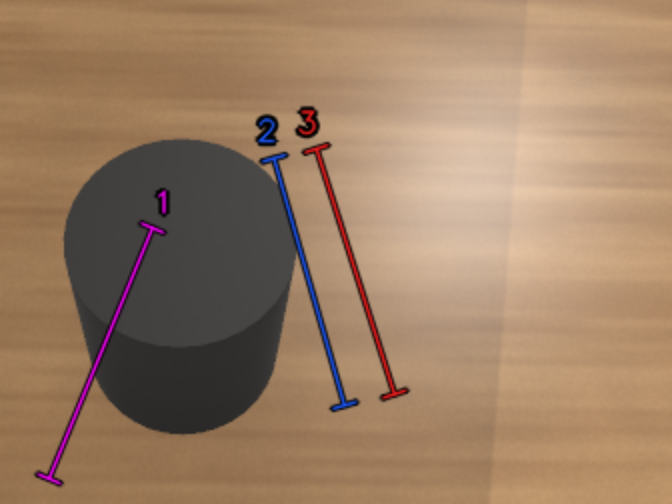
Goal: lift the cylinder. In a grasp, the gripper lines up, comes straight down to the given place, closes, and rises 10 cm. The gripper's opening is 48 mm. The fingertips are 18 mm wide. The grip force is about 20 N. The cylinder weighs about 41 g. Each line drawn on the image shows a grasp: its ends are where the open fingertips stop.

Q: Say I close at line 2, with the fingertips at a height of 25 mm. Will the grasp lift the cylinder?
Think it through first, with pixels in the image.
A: Open fingertips: (274, 158) and (344, 405)
Way in: clear.
The fingers overlap it by 19 mm from their tips.
They meet a corner or a slope.
That's too steep for friction to hold.
Answer: No
